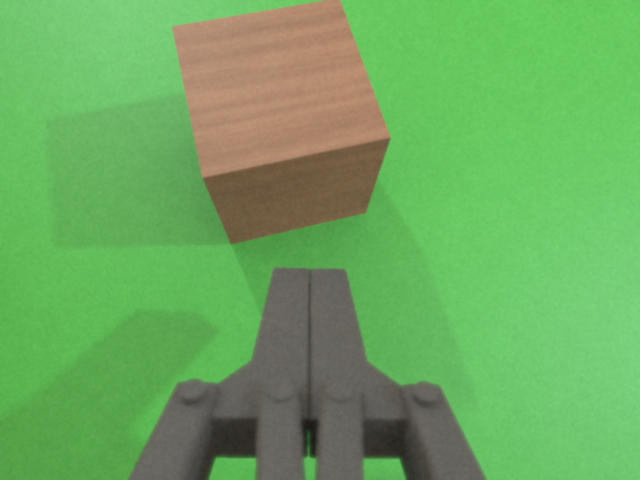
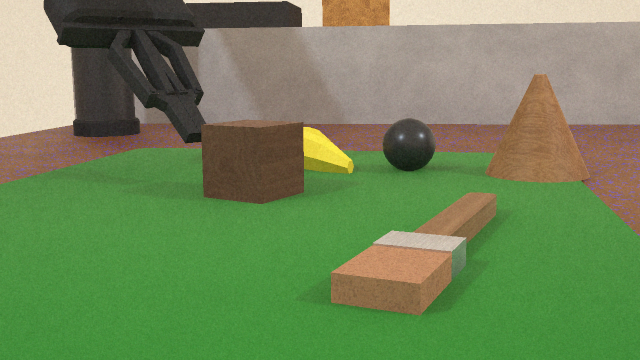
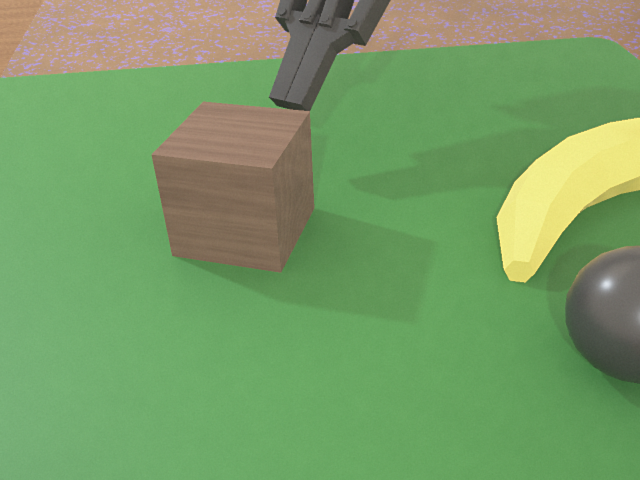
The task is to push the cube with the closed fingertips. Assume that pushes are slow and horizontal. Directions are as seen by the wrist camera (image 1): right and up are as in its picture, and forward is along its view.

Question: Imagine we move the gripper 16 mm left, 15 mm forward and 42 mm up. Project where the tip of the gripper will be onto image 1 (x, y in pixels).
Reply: (257, 140)

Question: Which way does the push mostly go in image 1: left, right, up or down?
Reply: up

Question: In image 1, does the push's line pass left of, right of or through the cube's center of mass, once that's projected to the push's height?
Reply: Left of it

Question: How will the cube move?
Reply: It slides, and turns clockwise by about 20° (seen from above).
